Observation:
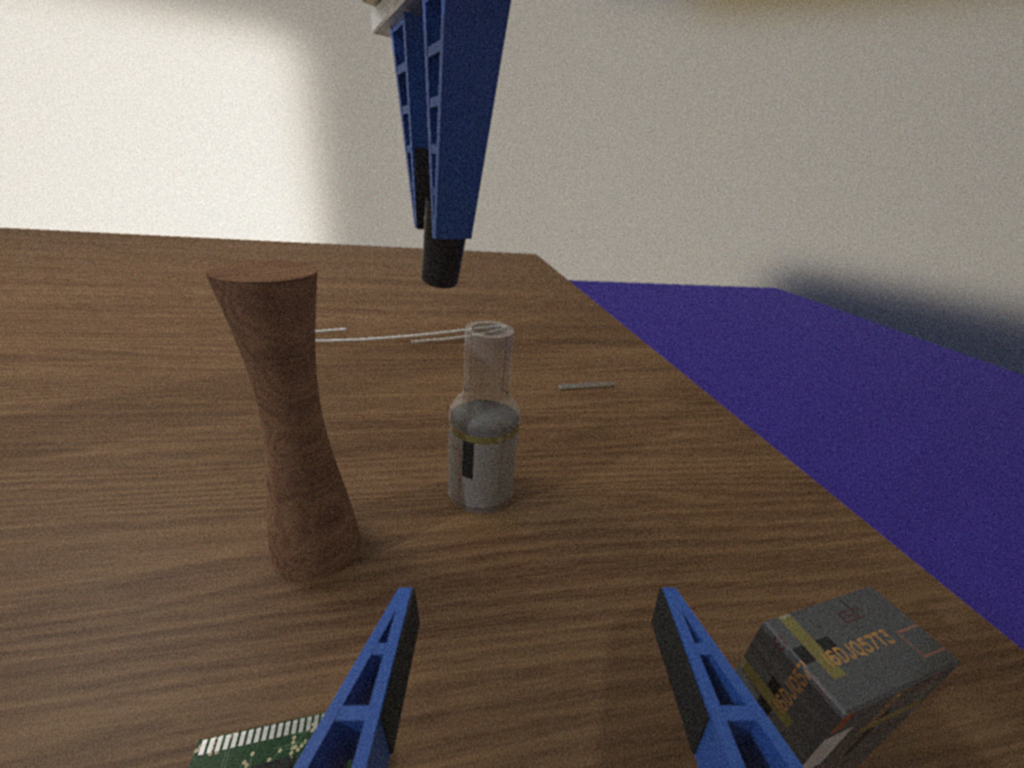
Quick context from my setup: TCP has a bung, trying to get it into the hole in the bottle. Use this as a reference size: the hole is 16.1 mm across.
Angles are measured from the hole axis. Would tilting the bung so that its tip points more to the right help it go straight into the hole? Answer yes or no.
yes

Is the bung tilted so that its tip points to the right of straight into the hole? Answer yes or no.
no

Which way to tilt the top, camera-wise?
Away from the camera.

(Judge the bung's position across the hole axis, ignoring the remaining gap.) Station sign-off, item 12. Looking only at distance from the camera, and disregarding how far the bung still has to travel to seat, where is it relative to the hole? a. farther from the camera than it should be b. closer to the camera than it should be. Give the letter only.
b

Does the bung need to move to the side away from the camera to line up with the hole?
Yes

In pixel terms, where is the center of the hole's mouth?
(489, 329)

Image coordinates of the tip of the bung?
(439, 279)

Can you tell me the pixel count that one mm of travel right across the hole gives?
2.2

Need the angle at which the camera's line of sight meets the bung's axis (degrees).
62.6°

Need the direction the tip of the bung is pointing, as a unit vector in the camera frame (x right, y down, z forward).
[-0.22, 0.74, 0.63]

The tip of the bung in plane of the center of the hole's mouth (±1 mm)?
no

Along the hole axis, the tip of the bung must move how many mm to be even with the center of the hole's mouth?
23.3 mm

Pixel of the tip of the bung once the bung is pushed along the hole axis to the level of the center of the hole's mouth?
(439, 334)

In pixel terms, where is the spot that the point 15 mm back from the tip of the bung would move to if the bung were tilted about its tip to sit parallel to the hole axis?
(439, 239)
